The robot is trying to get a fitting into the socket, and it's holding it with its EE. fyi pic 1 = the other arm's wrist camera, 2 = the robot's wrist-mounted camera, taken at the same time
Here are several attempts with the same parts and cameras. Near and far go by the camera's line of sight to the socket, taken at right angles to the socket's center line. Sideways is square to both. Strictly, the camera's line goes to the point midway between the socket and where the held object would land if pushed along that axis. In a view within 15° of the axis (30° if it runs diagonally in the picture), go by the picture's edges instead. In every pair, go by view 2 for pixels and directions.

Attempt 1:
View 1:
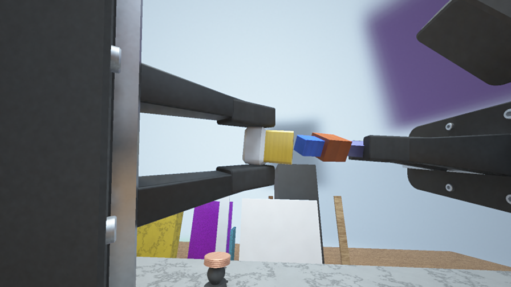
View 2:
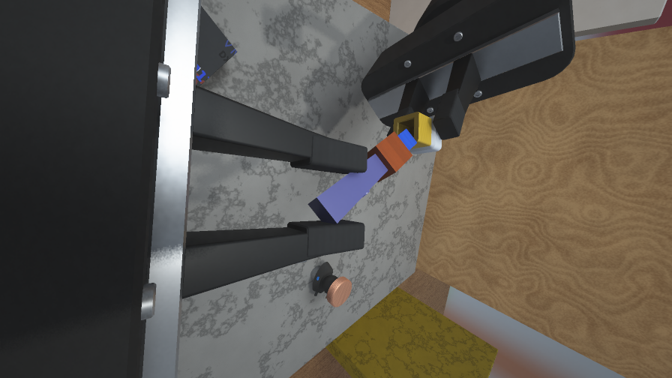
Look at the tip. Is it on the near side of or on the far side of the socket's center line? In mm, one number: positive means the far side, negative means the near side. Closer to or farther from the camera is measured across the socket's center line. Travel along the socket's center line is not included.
-5.4
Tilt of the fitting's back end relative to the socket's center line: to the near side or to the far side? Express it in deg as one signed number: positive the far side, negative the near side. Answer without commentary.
-19.9
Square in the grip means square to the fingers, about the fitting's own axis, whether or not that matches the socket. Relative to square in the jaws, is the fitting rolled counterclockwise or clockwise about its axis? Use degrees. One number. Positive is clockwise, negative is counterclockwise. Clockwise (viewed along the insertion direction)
-22.9
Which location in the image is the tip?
(405, 139)
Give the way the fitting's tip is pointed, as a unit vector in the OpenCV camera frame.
[0.63, -0.52, 0.57]

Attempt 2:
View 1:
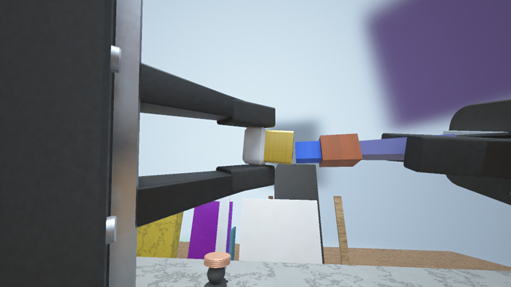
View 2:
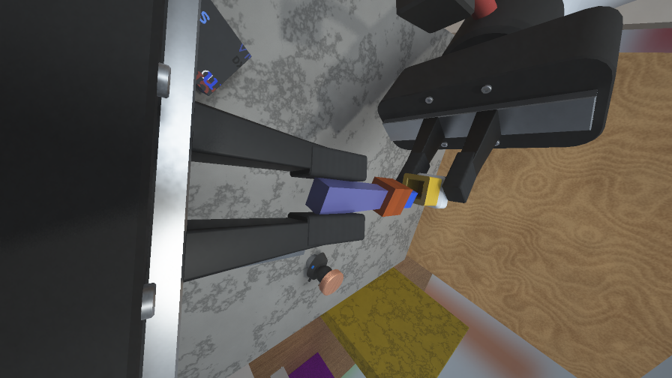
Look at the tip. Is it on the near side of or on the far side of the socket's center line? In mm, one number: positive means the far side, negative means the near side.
+2.5
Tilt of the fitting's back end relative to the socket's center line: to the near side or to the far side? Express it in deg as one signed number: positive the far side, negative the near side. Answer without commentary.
-6.3
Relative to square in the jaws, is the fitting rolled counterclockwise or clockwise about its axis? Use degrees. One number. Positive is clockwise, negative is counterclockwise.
+26.9
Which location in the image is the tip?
(407, 196)
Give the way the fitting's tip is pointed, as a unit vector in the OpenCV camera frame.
[0.70, 0.03, 0.71]

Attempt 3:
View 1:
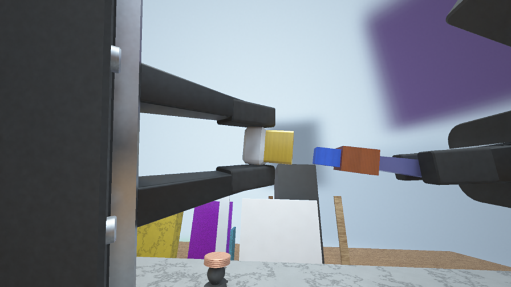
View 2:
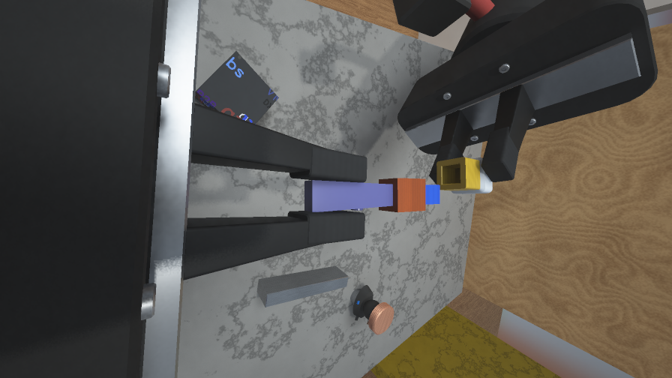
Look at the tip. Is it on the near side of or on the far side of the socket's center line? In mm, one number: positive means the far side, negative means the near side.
+0.8
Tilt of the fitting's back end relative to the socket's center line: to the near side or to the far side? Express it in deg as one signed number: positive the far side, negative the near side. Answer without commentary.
+2.5
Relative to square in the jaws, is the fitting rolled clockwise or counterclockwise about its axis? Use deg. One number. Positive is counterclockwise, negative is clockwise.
-0.1
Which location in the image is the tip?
(432, 194)
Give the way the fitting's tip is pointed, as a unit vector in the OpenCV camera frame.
[0.89, 0.00, 0.46]
